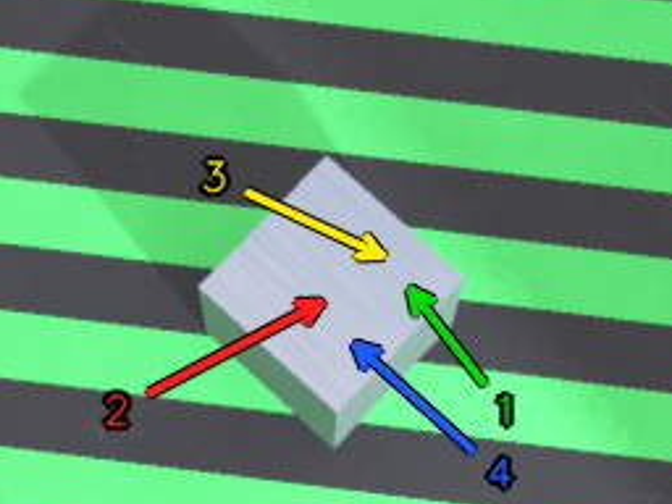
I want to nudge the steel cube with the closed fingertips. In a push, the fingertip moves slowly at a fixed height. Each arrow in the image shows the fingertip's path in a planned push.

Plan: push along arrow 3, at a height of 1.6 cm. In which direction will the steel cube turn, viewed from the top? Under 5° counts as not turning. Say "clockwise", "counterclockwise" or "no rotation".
clockwise
